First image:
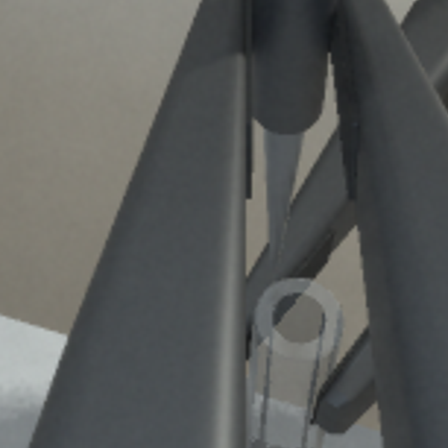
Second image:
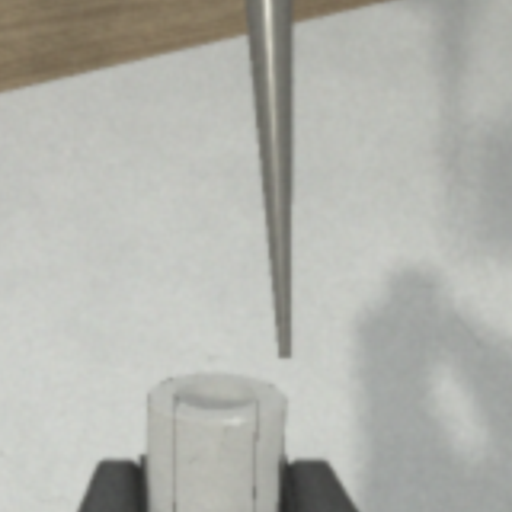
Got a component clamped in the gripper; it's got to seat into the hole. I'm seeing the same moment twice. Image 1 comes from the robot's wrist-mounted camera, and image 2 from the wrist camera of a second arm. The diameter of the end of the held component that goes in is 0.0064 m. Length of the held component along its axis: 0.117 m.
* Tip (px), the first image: (273, 267)
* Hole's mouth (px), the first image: (298, 317)
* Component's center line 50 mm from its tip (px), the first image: (285, 117)
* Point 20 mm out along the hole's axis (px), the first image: (307, 250)
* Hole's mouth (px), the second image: (216, 394)
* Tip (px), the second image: (285, 357)
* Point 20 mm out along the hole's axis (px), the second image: (220, 211)
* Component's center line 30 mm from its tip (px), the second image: (271, 65)
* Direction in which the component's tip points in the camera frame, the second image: [0.06, 0.99, 0.14]
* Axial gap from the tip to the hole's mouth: 5 mm
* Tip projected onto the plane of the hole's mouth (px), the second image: (283, 402)
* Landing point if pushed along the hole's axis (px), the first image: (272, 283)
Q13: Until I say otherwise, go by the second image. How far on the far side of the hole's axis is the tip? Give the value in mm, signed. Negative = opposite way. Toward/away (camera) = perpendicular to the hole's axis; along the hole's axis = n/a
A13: -2
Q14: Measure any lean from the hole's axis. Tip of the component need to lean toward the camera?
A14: No
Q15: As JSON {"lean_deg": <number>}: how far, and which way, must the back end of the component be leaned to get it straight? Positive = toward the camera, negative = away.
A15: {"lean_deg": 8}
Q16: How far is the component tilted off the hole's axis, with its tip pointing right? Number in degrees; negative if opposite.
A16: 4
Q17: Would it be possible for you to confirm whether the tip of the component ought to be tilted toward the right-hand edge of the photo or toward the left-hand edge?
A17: It ought to be tilted toward the left-hand edge.
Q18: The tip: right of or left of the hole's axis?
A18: Right
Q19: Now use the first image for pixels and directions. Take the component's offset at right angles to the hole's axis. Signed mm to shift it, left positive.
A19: -5 mm
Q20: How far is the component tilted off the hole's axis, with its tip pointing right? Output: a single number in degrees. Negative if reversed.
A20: 0
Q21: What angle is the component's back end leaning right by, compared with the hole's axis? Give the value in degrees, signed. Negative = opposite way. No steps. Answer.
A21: 0
